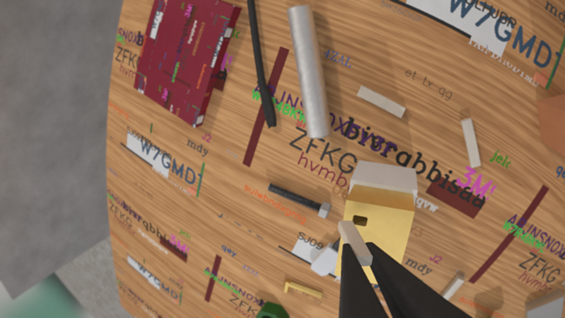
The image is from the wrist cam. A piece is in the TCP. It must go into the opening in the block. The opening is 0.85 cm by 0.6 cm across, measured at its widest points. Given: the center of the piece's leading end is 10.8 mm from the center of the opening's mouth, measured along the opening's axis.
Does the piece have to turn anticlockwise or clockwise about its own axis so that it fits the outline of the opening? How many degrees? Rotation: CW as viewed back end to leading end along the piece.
clockwise, 2.7°
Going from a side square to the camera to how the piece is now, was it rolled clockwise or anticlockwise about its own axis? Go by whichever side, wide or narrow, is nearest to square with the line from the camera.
clockwise
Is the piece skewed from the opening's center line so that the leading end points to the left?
yes
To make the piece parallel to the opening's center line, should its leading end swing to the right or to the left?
right
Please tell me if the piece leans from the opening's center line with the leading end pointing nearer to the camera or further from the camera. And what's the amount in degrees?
further, 7.3°
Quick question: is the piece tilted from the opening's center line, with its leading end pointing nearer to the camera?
no
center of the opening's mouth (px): (359, 220)
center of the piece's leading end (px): (345, 225)
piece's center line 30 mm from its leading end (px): (360, 255)
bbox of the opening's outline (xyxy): [351, 214, 368, 226]
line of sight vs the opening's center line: 26.8°
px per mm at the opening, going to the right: 1.8
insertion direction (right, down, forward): [0.39, -0.23, 0.89]
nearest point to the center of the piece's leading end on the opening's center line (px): (356, 229)
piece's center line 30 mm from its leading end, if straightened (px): (331, 255)
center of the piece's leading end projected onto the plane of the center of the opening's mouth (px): (349, 216)
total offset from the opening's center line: 6.5 mm
